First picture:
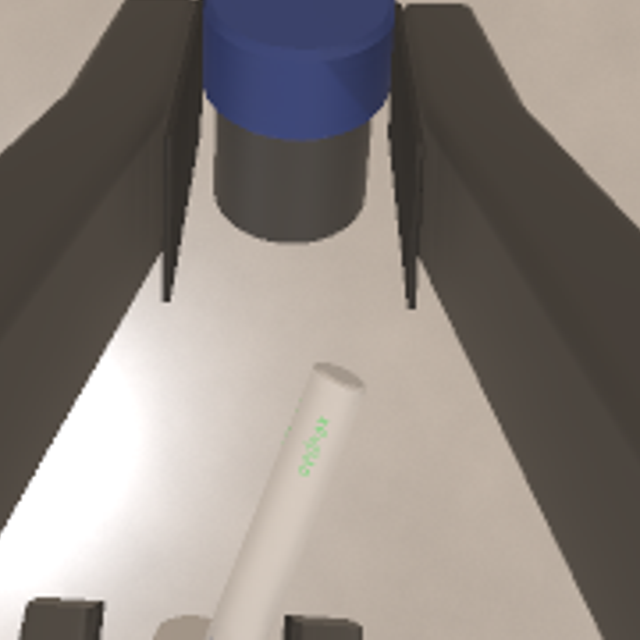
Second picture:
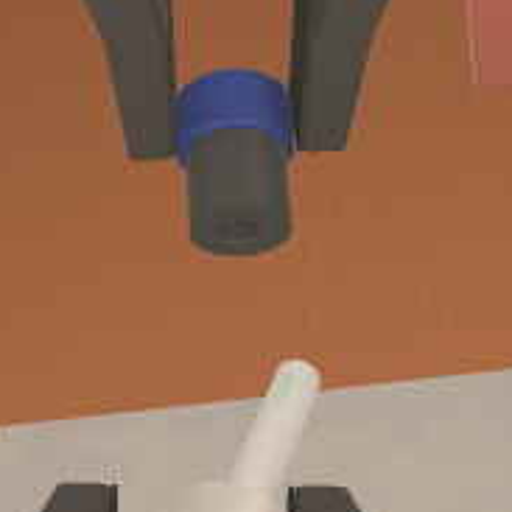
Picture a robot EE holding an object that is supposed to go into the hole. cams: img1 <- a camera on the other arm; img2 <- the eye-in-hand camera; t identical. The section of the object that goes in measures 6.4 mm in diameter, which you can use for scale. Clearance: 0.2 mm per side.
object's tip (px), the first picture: [341, 374]
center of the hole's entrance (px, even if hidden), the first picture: [289, 188]
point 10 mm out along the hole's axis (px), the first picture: [285, 261]
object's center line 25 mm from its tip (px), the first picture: [253, 595]
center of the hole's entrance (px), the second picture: [240, 232]
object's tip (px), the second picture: [298, 377]
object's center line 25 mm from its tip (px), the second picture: [251, 492]
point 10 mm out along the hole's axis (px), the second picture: [244, 290]
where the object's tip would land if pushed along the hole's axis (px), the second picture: [285, 225]
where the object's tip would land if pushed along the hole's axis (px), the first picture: [355, 202]
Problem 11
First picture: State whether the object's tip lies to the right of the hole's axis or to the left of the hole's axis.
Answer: right
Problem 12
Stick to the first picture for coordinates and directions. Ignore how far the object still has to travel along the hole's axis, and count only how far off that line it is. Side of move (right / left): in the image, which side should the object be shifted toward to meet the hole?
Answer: Left
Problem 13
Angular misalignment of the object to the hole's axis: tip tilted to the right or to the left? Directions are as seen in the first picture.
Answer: right
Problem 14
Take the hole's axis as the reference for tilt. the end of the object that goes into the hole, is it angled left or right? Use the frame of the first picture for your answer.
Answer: right
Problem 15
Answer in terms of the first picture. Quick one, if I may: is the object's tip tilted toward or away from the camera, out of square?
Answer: Away
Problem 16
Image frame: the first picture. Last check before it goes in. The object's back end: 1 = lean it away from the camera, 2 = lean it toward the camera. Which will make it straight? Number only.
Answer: 1
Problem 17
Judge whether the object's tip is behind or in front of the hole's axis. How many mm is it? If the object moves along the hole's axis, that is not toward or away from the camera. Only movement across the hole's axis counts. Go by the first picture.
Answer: in front, 1.3 mm
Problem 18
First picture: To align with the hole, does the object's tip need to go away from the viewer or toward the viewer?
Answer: away
